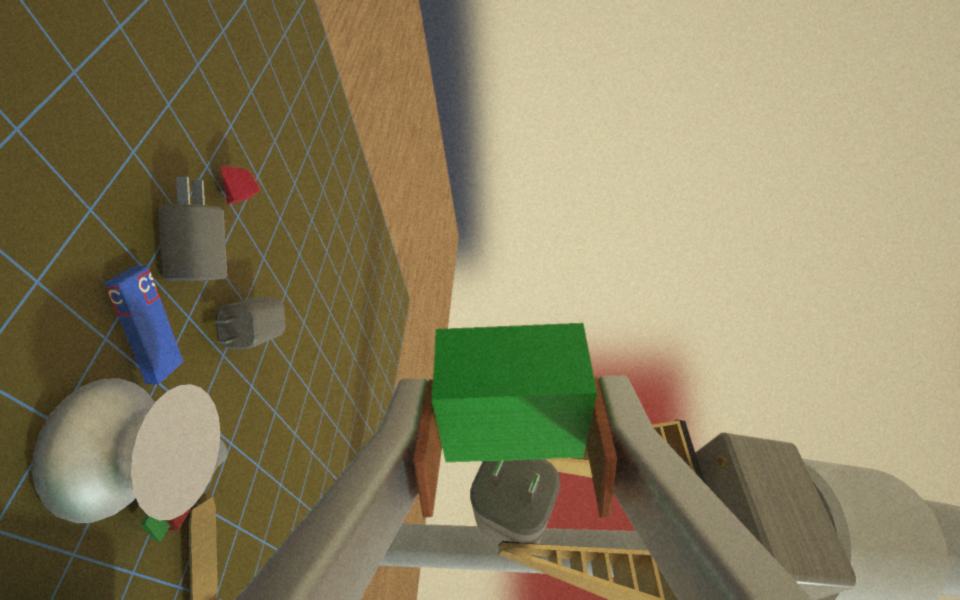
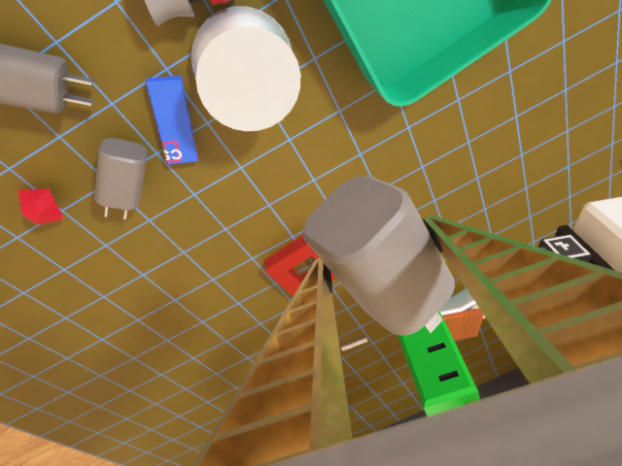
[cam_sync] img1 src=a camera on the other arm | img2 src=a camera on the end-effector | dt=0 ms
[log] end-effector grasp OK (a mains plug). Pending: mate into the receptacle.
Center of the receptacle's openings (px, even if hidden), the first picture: [527, 436]
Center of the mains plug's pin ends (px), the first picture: [516, 474]
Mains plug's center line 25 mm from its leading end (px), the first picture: [514, 492]
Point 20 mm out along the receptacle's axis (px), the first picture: [526, 467]
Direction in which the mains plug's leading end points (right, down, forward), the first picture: [-0.04, -0.55, -0.84]
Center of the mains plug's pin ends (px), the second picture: [422, 316]
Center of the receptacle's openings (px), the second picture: [442, 361]
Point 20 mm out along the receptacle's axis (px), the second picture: [433, 334]
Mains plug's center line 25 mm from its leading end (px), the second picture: [395, 277]
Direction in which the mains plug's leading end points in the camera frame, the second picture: [0.51, 0.62, 0.60]
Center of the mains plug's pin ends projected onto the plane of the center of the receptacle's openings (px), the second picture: [435, 355]
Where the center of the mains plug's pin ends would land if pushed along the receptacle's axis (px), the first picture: [516, 432]
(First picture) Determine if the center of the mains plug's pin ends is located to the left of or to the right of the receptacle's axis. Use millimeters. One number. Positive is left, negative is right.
3
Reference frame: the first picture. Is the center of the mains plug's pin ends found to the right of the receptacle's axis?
No
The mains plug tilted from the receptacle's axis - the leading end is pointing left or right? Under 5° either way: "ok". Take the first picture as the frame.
ok
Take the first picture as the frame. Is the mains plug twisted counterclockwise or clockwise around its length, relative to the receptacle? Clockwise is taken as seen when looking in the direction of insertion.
Counterclockwise
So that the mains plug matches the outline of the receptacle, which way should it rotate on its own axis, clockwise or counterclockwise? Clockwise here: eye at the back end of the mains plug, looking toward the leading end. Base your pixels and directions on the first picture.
Clockwise
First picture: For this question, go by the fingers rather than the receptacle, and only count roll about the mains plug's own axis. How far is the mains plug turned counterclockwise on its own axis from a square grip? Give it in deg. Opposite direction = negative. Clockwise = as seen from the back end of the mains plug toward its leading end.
27
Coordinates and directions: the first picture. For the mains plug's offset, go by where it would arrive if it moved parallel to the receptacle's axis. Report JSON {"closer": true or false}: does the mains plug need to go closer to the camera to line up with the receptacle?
{"closer": true}
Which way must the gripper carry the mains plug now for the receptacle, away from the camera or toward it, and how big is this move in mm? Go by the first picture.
Toward the camera, 1 mm.
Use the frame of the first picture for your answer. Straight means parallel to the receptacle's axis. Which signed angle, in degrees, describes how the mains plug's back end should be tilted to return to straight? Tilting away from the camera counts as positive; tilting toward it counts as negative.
-9°
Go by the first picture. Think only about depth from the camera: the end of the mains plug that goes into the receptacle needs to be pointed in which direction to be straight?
Away from the camera
